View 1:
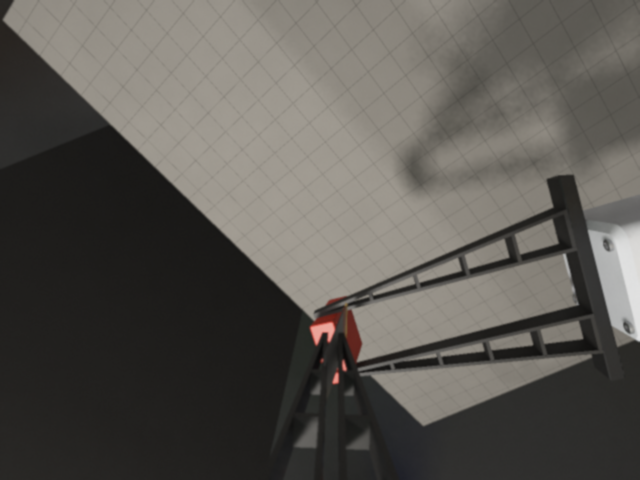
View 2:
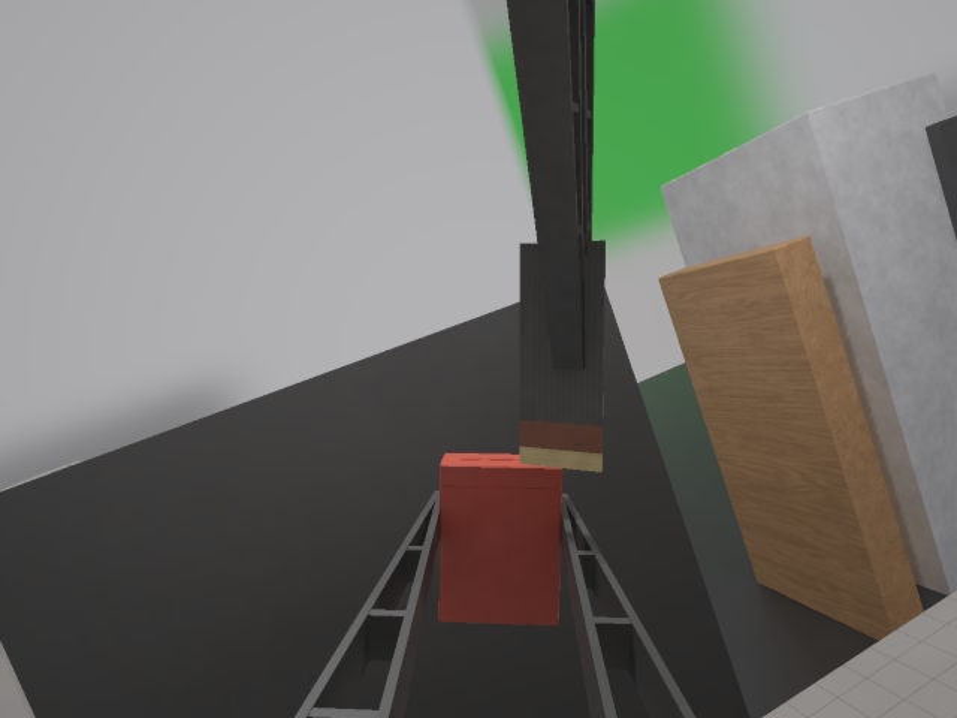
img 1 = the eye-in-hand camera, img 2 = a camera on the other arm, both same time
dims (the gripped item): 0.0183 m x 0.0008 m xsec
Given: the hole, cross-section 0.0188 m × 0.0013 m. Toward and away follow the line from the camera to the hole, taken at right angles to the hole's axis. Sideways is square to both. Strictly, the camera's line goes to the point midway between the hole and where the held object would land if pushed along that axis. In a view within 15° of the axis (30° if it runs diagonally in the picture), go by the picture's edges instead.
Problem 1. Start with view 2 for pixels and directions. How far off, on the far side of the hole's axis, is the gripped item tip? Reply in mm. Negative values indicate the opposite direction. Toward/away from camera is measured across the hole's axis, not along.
-11.1
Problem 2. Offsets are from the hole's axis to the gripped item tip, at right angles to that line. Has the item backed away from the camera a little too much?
No
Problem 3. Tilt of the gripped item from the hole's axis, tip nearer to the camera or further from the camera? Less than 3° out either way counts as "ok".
ok
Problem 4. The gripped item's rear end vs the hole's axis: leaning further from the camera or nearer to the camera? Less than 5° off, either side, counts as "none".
none
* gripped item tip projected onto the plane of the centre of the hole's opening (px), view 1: (346, 321)
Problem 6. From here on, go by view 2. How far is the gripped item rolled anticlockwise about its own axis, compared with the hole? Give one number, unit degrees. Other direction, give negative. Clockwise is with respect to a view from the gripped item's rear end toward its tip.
-19
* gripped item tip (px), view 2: (559, 467)
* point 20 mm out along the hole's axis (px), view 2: (502, 377)
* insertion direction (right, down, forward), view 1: [0.24, -0.17, 0.96]
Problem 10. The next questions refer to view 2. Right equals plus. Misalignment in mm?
13.5 mm
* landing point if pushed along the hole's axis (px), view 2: (559, 474)
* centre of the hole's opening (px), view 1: (330, 353)
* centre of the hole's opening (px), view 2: (501, 459)
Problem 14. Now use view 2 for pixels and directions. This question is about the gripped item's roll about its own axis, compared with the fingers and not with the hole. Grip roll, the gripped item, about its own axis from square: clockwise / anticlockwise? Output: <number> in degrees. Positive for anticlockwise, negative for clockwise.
0
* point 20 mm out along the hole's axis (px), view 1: (320, 375)
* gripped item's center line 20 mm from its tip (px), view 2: (560, 377)
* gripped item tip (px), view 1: (346, 322)
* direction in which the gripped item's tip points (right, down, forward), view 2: [0.01, 0.99, 0.12]
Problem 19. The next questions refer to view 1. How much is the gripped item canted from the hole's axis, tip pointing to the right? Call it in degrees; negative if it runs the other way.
-2
